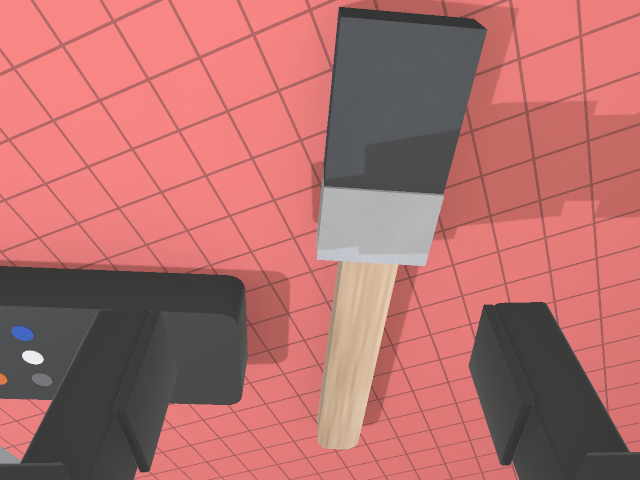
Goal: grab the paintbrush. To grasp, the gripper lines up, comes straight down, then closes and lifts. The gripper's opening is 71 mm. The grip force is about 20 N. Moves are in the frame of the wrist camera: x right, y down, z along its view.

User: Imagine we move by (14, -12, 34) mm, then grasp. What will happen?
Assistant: The fingers miss it, and close on air.

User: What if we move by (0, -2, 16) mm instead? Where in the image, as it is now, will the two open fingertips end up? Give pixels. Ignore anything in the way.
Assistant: (188, 320) and (456, 315)
